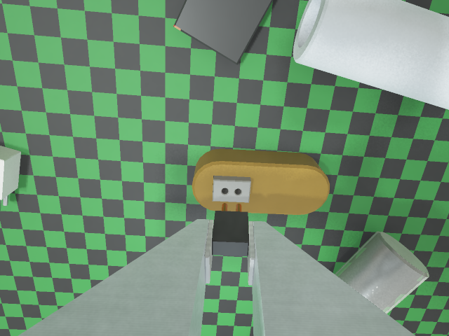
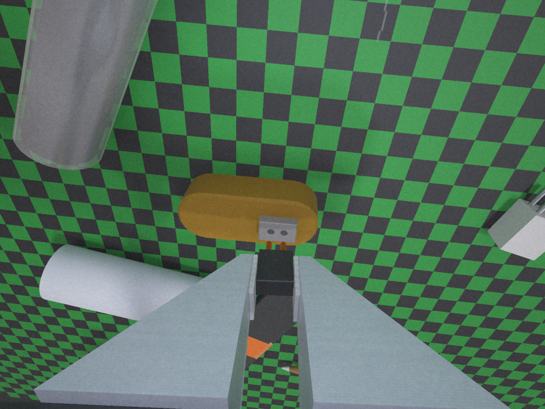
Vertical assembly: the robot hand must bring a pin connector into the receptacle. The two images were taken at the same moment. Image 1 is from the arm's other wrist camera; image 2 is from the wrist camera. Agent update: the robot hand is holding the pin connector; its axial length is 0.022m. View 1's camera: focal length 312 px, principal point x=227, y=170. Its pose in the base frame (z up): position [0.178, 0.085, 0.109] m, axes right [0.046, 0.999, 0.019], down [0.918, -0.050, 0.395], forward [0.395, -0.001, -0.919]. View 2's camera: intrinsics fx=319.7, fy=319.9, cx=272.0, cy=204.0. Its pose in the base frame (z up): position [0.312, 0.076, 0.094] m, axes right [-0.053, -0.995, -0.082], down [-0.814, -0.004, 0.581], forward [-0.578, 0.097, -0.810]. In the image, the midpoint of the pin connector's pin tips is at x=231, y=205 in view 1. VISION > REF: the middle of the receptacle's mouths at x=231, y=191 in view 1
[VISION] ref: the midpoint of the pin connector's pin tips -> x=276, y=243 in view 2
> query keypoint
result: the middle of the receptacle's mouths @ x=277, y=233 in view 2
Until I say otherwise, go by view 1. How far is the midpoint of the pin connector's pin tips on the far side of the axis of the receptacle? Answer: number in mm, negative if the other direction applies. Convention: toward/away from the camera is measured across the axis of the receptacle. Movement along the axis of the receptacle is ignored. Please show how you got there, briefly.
View 1: tip at x=231, y=205, receptacle at x=231, y=191
View 2: tip at x=276, y=243, receptacle at x=277, y=233
Let g be the gap along the axis, d the offset away from view 1's camera, and s the offset to the right in view 1
s ≈ -0.2 mm
In view 1 it looks 5.0 mm out along the axis: 0.46 g + 0.89 d = 5.0
In view 2 it looks 3.8 mm out along the axis: 0.65 g - 0.75 d + 0.1 s = 3.8
Solving: g = 7.7 mm, d = 1.6 mm
Answer: +1.6
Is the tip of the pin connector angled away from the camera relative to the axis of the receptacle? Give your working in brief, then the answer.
If it were straight, the pin connector would be seen about 30° from end-on
It's seen about 36° from end-on
Its rear end leans 36 - 30 = 6° away from the camera, so its tip points towards the camera
Answer: no
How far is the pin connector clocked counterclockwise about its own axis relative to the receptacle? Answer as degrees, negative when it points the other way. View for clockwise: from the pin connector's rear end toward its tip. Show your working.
Across its tip, its midline runs from x=222, y=205 to x=241, y=205
Matched to the receptacle, that would run from x=222, y=204 to x=241, y=206
So it's rolled about 2° counterclockwise
Answer: +2
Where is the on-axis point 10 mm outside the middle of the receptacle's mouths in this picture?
x=232, y=204
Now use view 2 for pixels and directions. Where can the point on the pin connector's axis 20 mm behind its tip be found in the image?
x=274, y=282
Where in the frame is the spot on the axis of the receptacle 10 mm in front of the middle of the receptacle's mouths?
x=275, y=251
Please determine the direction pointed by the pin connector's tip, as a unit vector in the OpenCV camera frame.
[0.03, -0.49, 0.87]
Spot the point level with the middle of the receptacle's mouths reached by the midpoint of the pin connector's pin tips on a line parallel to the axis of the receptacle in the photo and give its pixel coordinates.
x=277, y=229
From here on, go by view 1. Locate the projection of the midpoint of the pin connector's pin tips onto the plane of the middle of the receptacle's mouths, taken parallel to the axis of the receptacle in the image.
x=231, y=195
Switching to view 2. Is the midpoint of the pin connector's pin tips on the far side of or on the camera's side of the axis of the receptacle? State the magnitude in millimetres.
camera's side, 1.7 mm
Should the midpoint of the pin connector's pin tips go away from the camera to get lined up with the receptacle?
yes
